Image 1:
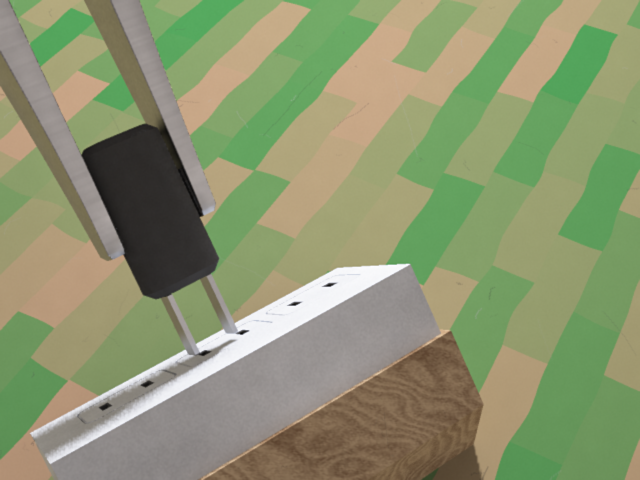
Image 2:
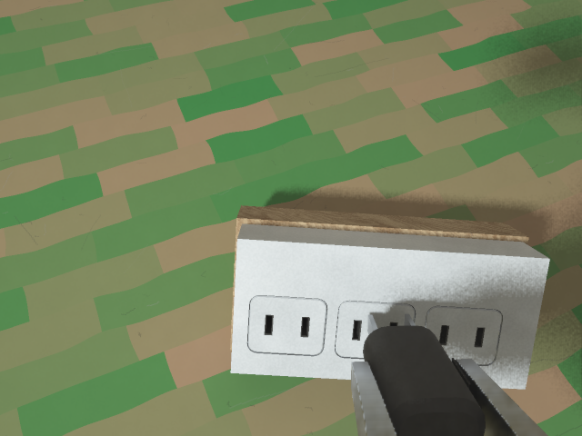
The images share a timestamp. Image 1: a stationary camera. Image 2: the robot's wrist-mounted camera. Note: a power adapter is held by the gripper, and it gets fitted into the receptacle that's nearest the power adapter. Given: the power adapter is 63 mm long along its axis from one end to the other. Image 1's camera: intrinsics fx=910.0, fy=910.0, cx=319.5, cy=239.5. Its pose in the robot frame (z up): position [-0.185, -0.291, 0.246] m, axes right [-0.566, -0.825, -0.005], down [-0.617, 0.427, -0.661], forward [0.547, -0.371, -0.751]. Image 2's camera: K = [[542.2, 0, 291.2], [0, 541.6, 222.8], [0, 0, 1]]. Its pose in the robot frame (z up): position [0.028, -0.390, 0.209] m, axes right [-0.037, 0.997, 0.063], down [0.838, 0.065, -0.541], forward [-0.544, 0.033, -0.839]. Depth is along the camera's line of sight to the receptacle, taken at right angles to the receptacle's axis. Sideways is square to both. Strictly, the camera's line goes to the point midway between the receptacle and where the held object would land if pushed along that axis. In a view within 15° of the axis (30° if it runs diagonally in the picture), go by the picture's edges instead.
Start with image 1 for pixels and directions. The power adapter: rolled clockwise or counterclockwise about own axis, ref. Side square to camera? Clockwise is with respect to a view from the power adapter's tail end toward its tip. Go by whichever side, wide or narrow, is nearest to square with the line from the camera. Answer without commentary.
Counterclockwise
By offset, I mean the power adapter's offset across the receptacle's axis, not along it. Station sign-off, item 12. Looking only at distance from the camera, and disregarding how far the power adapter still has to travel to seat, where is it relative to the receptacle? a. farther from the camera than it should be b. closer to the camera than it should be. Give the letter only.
b
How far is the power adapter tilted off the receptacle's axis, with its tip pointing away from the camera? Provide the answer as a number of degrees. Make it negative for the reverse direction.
-0.2
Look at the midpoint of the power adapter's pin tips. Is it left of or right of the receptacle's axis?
Left
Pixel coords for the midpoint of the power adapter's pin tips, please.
[213, 343]
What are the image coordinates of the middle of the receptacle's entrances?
[223, 342]
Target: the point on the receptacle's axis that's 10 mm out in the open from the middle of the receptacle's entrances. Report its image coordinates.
[208, 311]
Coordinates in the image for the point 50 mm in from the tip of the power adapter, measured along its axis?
[136, 181]
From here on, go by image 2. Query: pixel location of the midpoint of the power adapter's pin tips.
[388, 322]
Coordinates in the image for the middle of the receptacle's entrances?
[374, 331]
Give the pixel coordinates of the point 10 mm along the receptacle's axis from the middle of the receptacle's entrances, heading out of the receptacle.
[379, 344]
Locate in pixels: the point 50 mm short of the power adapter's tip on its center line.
[424, 402]
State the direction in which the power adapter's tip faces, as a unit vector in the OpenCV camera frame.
[-0.02, -0.23, 0.97]
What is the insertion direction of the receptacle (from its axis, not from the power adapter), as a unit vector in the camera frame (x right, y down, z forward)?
[-0.02, -0.23, 0.97]
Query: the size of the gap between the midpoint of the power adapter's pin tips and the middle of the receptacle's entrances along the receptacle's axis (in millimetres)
1.8 mm
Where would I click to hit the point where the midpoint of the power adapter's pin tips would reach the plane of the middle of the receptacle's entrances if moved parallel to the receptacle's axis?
[387, 320]
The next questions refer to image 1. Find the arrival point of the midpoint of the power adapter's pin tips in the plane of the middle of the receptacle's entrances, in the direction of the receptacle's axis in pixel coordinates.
[216, 349]
